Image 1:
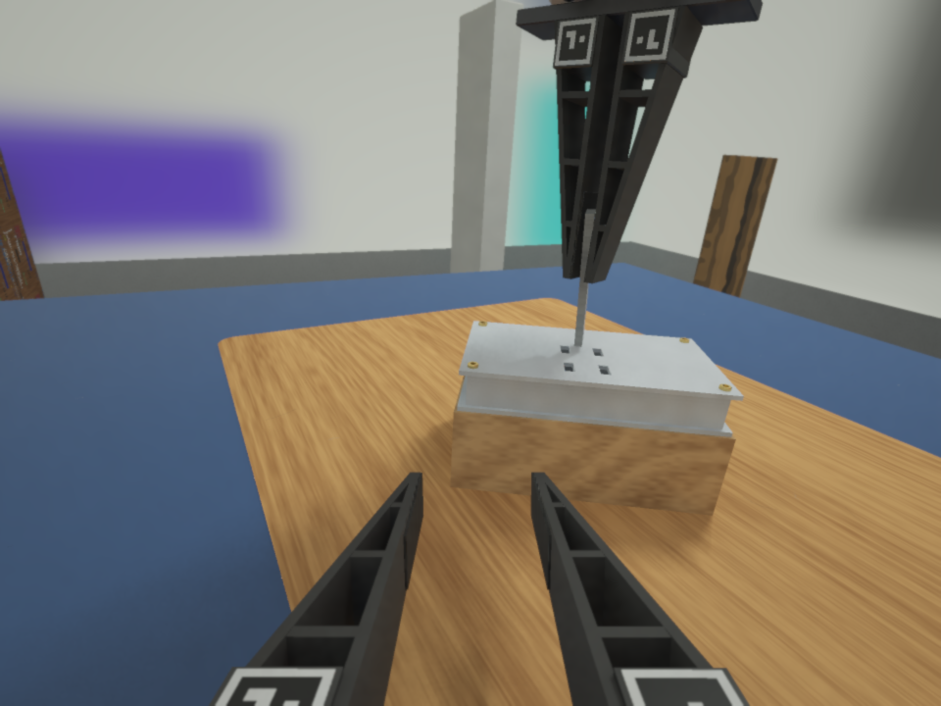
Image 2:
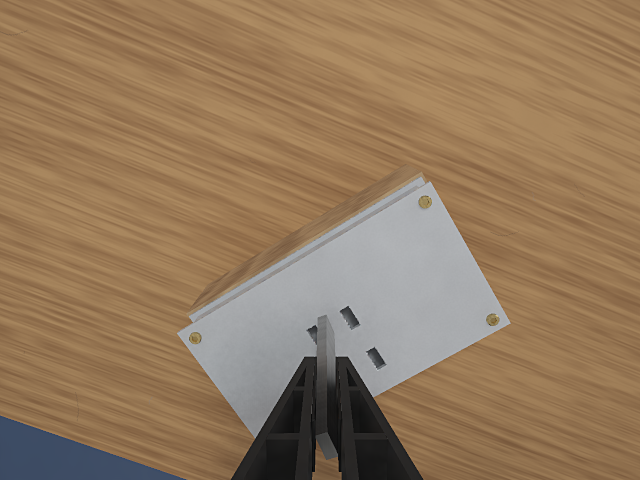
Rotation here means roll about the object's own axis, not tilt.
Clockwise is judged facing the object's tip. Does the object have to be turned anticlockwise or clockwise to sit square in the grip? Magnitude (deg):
anticlockwise, 21°
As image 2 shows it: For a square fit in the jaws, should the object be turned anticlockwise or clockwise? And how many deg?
clockwise, 21°
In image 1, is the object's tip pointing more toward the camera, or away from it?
away
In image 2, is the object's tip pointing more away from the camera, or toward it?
away
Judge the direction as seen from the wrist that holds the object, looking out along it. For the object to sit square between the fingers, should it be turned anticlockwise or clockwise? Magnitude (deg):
clockwise, 21°
